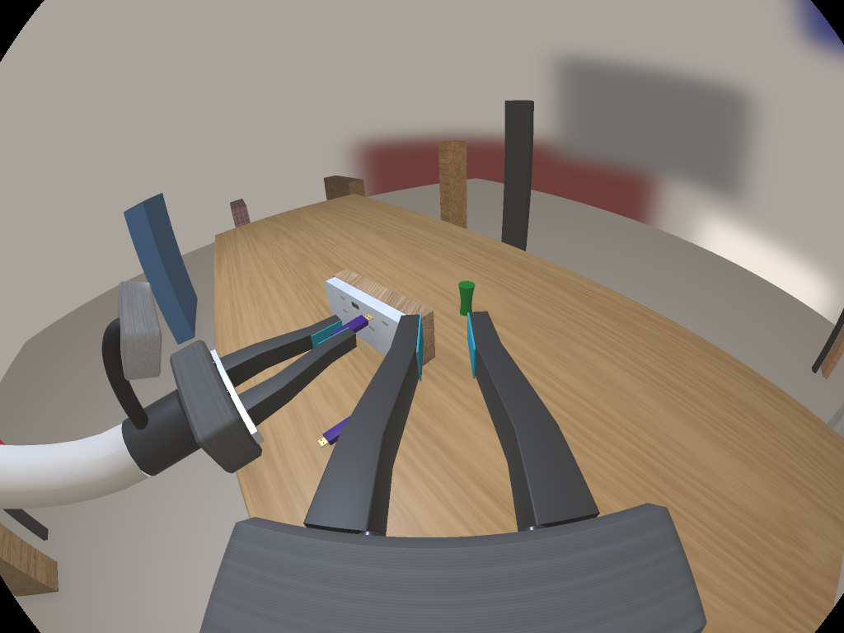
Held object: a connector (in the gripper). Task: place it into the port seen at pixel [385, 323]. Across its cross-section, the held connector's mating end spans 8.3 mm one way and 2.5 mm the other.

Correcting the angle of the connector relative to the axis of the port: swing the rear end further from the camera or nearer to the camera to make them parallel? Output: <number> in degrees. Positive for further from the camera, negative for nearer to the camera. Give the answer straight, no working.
-2

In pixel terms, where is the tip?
(370, 316)

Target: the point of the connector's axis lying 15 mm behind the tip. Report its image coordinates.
(358, 323)

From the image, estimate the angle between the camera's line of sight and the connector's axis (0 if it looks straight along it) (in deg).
65

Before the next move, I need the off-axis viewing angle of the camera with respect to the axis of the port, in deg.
62

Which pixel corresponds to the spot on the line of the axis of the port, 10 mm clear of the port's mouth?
(377, 328)

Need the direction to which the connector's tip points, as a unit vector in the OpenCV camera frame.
[0.69, -0.47, 0.55]

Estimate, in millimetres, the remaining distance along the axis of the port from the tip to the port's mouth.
6.9 mm

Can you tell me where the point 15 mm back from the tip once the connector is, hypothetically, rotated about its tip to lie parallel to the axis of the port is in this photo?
(358, 323)

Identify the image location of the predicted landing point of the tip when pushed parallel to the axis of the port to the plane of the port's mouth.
(376, 313)
